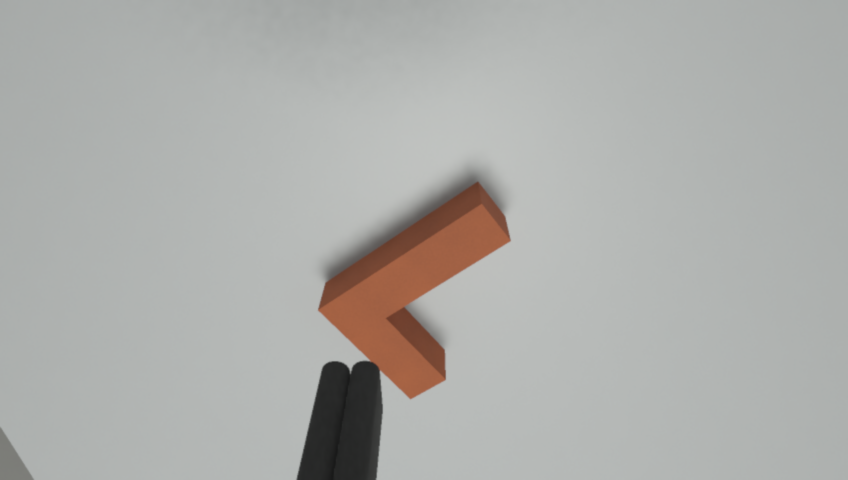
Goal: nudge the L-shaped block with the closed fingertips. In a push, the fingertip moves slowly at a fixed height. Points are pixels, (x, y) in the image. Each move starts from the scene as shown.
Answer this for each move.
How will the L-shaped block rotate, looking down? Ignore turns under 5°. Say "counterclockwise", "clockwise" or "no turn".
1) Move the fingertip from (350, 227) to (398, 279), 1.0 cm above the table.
no turn
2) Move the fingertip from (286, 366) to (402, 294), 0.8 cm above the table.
no turn
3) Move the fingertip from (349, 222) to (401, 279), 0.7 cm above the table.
no turn
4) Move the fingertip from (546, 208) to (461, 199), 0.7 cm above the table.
counterclockwise
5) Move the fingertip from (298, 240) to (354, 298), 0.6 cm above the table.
counterclockwise
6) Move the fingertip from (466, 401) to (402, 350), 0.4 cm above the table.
clockwise
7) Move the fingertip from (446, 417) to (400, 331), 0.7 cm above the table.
clockwise
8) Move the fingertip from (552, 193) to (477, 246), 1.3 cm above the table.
no turn
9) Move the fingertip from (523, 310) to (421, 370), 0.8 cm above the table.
clockwise
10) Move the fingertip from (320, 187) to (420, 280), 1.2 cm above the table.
clockwise
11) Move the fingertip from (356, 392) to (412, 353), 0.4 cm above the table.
counterclockwise
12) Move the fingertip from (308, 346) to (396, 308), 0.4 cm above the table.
counterclockwise
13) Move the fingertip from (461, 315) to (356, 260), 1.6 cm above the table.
counterclockwise
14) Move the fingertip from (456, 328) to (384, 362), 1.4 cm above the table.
clockwise
